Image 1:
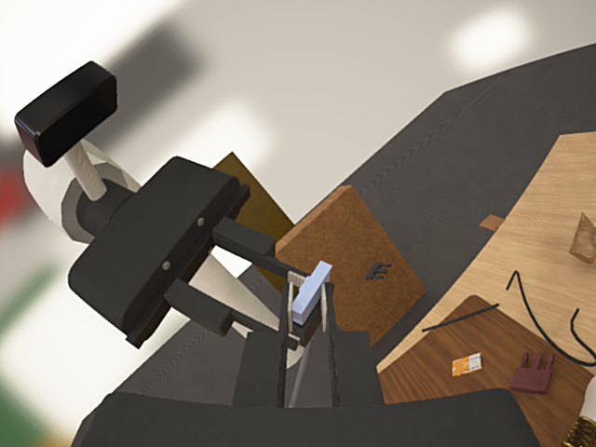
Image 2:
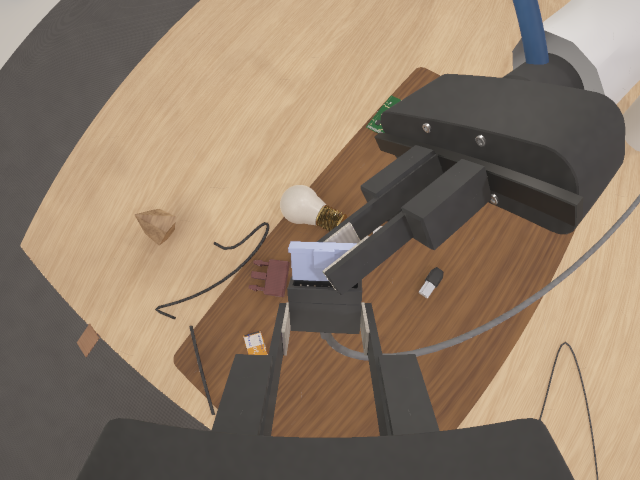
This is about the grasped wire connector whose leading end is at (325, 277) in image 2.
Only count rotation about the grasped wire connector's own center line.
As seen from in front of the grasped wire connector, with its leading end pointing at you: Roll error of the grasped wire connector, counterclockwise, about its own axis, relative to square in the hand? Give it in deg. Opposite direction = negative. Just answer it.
30
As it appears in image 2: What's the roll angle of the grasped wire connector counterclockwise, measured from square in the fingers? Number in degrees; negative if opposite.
-30
